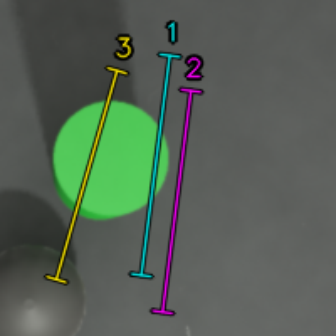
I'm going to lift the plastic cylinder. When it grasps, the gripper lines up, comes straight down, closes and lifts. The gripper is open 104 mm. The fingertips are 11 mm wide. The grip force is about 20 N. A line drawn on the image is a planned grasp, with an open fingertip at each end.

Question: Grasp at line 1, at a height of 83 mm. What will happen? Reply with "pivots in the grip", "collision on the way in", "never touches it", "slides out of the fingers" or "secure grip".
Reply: slides out of the fingers
